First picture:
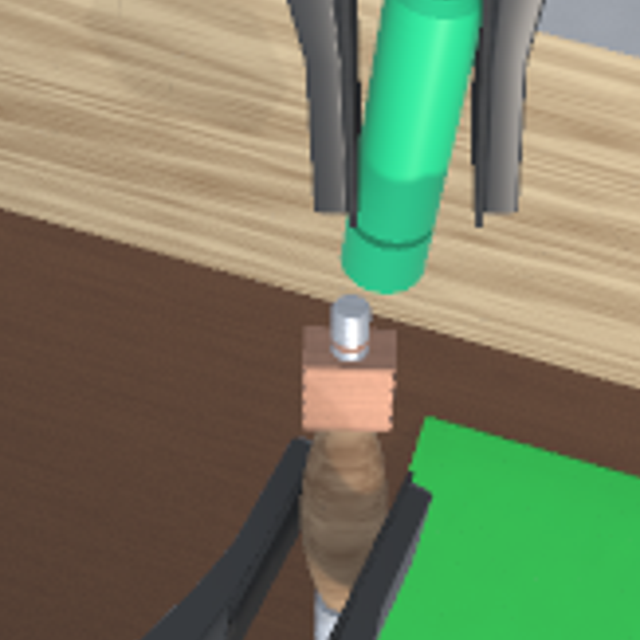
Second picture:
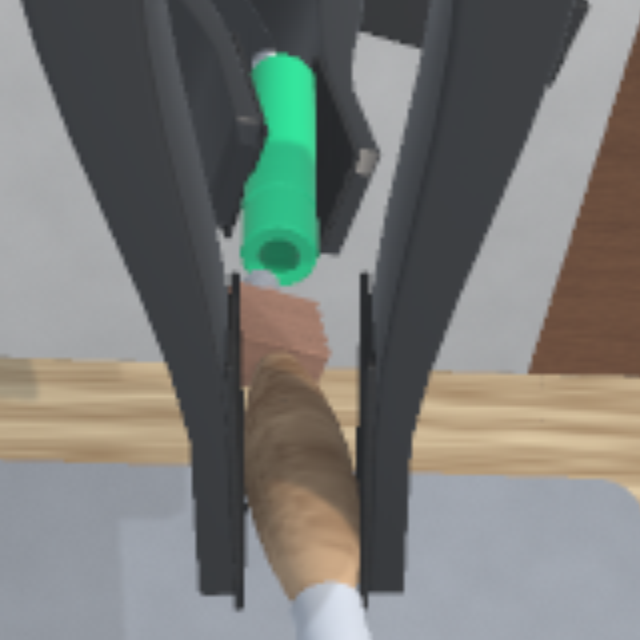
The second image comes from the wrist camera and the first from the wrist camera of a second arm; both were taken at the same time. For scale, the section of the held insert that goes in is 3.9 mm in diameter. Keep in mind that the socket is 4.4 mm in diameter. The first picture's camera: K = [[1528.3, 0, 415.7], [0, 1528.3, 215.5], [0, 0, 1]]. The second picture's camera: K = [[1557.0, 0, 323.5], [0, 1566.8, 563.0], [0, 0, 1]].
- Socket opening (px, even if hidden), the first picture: [382, 262]
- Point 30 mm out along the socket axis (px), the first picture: [348, 430]
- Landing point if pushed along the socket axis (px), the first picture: [358, 265]
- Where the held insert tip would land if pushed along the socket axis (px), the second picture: [260, 246]
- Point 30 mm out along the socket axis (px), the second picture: [276, 447]
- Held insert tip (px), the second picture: [259, 283]
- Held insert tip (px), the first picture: [351, 306]
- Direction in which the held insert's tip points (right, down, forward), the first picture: [0.06, -0.75, -0.66]
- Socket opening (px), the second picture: [279, 257]
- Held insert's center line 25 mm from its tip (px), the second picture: [289, 426]
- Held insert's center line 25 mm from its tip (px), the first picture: [345, 466]
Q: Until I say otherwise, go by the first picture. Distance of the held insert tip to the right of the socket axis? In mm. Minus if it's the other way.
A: -2.2
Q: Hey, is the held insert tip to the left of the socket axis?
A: Yes
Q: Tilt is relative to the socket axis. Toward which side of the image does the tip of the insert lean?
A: Left
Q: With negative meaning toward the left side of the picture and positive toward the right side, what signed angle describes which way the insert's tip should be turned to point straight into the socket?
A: +6°
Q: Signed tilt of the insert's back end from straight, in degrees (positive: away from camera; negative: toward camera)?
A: -7°
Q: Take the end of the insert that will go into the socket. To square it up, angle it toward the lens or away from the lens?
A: Toward the lens
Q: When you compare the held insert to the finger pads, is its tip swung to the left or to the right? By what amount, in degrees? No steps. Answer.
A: 7° left
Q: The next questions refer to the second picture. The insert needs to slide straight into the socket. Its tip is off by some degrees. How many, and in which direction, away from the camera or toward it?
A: 5 degrees, away from the camera.
